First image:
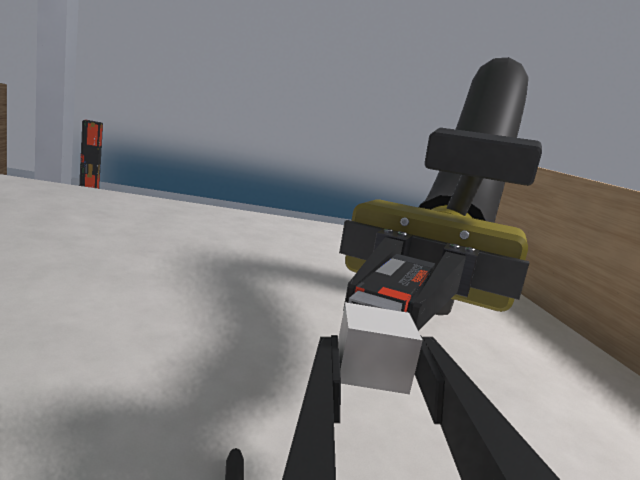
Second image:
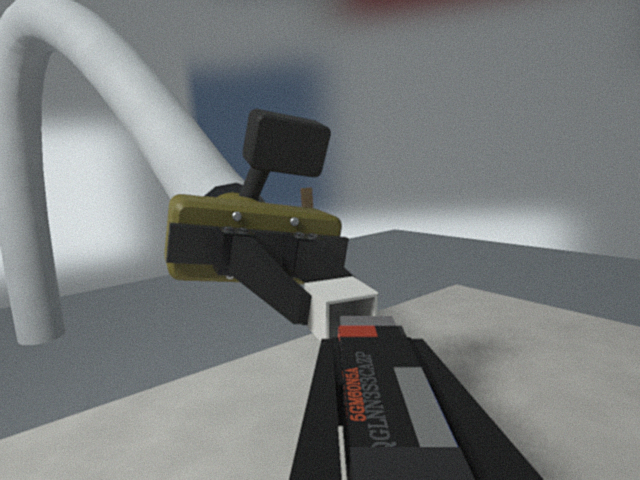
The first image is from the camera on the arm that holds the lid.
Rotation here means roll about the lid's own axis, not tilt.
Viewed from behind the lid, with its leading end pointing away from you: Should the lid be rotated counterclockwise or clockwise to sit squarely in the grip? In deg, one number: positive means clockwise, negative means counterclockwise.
-10
